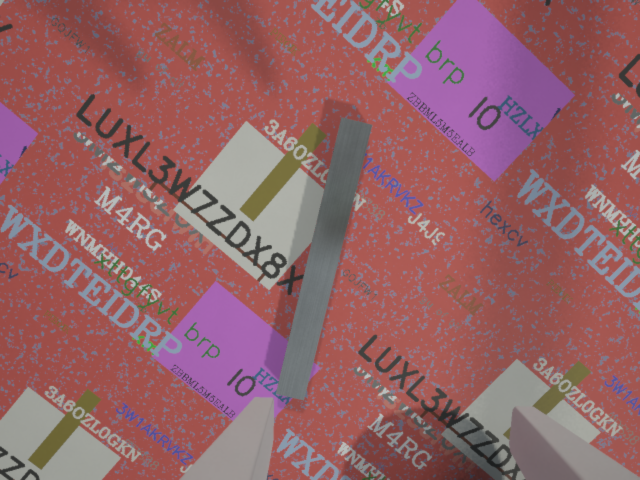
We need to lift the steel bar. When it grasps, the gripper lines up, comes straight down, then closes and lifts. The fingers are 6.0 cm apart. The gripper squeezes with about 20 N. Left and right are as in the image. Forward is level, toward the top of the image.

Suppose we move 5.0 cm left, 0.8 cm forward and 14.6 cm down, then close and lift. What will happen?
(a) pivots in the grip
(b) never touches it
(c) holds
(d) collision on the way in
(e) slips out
d

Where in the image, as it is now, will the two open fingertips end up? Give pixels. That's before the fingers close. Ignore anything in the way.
[215, 264] and [320, 267]

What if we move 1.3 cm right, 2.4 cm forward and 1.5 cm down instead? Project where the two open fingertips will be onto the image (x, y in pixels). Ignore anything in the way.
[326, 311] and [543, 318]

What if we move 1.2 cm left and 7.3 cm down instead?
[263, 321] and [409, 326]

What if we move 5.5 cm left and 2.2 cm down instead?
[99, 378] and [297, 385]

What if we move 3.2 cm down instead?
[285, 365] and [471, 371]
